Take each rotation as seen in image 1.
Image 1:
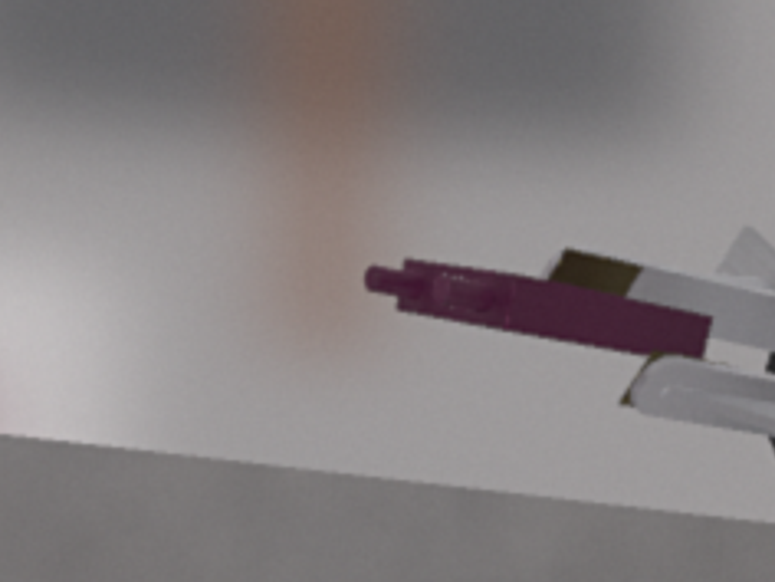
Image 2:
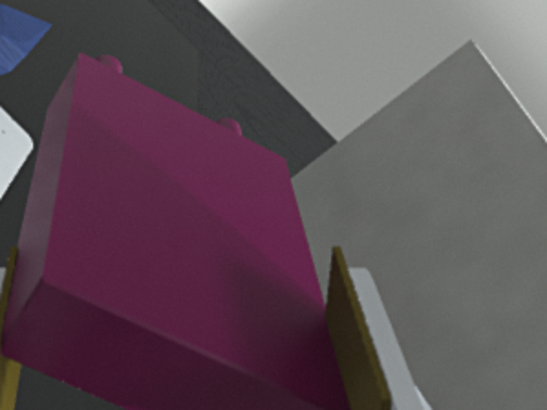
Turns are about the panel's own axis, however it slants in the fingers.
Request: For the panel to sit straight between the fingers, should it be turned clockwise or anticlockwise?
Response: clockwise
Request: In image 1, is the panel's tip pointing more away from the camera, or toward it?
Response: toward
